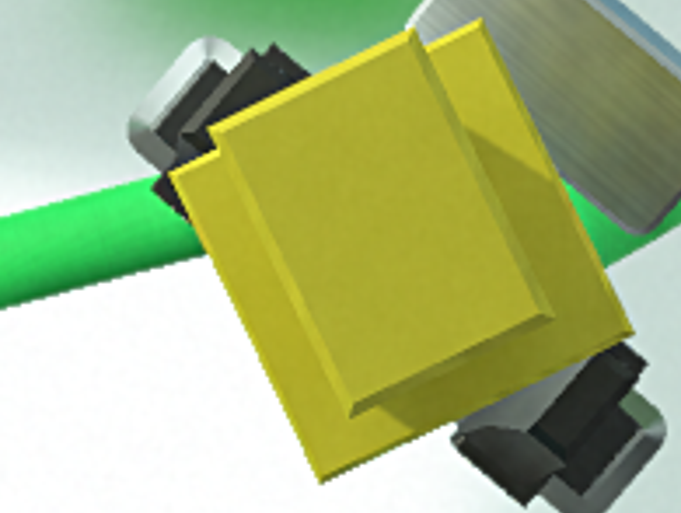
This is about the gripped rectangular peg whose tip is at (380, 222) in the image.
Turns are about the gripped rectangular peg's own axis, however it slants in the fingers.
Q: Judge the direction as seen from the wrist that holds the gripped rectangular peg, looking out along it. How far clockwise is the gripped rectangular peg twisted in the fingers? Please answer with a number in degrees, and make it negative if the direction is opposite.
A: -24
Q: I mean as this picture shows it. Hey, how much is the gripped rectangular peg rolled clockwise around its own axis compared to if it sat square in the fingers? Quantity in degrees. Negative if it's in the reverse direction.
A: +24
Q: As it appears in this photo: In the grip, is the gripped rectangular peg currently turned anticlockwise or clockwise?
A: Clockwise
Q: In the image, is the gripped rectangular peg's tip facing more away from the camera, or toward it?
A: Toward
